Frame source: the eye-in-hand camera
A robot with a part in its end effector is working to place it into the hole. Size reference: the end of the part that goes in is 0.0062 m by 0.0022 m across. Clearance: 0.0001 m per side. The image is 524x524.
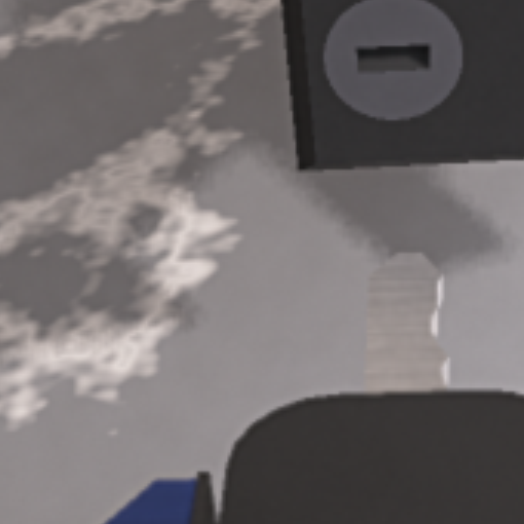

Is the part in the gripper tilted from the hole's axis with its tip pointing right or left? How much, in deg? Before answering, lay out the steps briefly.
Tip at (409, 264)
20 mm back along its center line: (410, 426)
If it were straight, that would be at (423, 433)
The difference has a component of 13.0 px left
At about 14.56 px/mm, that's 13.0 / 14.56 = 0.9 mm
Its rear end leans asin(0.9 / 20) = 3° that way, so its tip points right
Answer: 3° right
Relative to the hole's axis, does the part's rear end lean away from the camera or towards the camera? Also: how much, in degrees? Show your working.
If it were straight, the part would be seen about 36° from end-on
It's seen about 34° from end-on
Its rear end leans 36 - 34 = 2° towards the camera, so its tip points away from the camera
Answer: 2° towards
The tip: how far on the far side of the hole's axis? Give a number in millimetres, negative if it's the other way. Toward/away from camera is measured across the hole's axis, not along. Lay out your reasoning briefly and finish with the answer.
Tip at (409, 264), hole at (393, 58)
Gap along the axis ≈ 22.9 mm
Pushed straight in, it lands at (396, 118)
Its miss has a component of 59.7 px away from the camera
Scale that way ≈ 10.0 px/mm
Offset = 59.7 / 10.0 = 6.0 mm
Answer: +6.0
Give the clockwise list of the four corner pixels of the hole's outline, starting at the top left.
(356, 47), (429, 44), (430, 69), (358, 72)
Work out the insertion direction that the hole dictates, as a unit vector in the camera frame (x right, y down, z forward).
[-0.08, -0.65, 0.76]
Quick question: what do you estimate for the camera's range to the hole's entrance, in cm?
13.5 cm
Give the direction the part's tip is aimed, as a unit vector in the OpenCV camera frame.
[-0.04, -0.62, 0.78]
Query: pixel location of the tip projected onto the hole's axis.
(406, 201)
